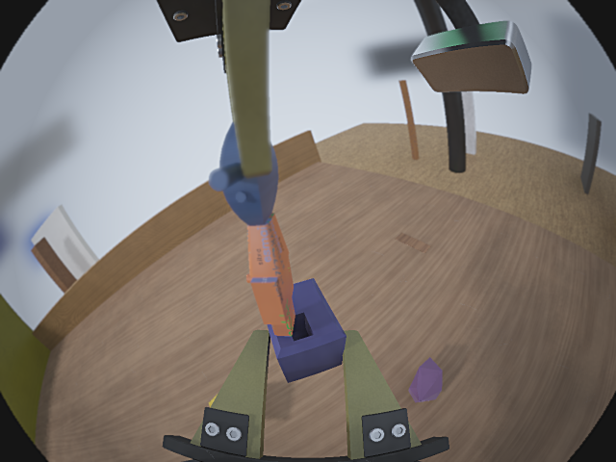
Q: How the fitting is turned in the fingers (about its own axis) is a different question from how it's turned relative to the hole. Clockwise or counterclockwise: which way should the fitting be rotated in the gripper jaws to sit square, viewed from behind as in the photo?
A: Counterclockwise

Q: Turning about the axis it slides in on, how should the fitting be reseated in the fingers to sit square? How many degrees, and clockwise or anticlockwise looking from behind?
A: 23 degrees anticlockwise

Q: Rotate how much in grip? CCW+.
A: +23°

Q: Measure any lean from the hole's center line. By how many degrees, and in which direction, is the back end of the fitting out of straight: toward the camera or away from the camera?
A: 8°, away from the camera

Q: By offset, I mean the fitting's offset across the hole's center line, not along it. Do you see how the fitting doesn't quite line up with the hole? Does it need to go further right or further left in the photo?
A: It needs to go further right.

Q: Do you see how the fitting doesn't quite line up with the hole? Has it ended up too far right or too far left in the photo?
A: It's ended up too far left.

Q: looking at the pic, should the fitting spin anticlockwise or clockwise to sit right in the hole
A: anticlockwise
